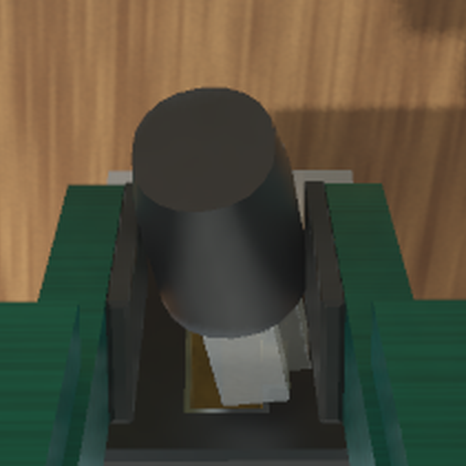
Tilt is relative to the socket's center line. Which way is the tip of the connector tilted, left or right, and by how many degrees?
Right, 8 degrees

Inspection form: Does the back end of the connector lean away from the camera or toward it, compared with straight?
The back end leans 16° toward the camera.

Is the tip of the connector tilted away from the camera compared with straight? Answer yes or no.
yes

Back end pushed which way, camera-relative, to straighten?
Away from the camera.

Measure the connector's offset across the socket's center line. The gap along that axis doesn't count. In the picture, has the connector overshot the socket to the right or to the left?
It has overshot to the right.

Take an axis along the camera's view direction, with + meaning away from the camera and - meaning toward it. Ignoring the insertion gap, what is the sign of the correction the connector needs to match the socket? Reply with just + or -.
+

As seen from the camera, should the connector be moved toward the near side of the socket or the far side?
far

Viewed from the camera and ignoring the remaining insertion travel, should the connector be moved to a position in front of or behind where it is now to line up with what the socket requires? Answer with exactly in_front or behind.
behind
